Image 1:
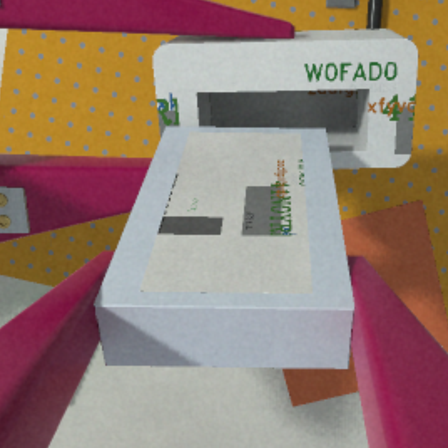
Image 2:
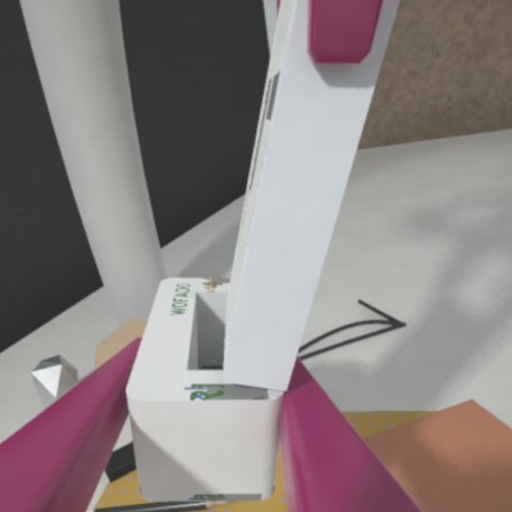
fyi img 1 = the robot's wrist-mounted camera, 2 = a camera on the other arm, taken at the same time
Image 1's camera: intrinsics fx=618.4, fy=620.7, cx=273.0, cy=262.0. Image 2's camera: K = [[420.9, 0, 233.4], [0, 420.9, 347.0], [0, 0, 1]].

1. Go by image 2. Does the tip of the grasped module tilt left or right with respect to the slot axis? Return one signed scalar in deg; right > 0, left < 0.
-9

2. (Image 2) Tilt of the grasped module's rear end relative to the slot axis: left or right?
Right

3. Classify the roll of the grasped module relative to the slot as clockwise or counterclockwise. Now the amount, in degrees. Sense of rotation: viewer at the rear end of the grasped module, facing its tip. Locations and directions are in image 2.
Clockwise, 2°

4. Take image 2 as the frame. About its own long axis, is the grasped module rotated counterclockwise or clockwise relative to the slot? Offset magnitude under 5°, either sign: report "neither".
neither

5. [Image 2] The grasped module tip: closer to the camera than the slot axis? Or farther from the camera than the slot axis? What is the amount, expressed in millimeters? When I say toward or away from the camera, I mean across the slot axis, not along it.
Closer, 12.6 mm
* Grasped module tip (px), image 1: (246, 150)
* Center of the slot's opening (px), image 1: (283, 122)
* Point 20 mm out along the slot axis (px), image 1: (283, 136)
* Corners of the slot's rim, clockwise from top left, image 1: (196, 92), (369, 89), (367, 150), (201, 154)
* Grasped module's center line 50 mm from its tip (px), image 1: (238, 223)
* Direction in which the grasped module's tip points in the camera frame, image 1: [0.01, -0.56, 0.83]
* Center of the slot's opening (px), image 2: (222, 324)
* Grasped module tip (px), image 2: (251, 338)
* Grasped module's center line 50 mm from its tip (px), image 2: (288, 173)
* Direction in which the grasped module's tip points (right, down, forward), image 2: [-0.17, 0.86, 0.49]
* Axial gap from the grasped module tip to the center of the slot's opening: 1.7 mm
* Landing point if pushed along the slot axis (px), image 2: (251, 343)
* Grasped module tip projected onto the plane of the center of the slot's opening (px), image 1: (246, 149)

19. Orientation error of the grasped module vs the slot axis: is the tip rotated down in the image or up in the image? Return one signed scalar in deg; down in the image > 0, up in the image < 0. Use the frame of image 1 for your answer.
-9

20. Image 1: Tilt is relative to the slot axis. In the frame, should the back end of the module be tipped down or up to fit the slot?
up

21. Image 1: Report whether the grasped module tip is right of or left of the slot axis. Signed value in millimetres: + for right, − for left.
-12.8
